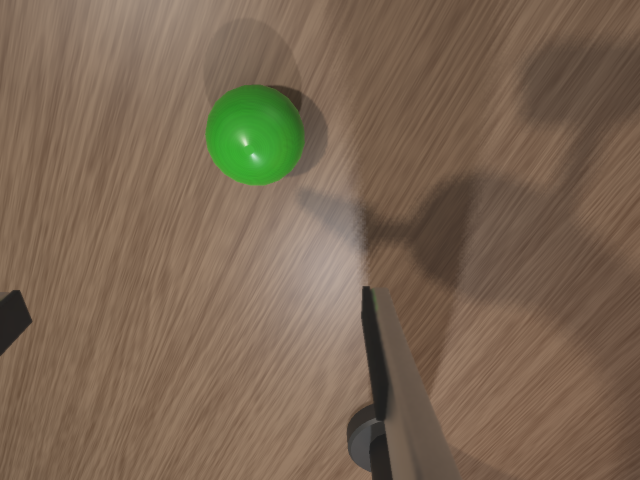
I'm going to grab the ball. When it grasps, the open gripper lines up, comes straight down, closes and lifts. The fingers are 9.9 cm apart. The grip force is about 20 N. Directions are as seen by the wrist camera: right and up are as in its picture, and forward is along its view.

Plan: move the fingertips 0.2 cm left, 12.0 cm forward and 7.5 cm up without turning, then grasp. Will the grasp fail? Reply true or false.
true
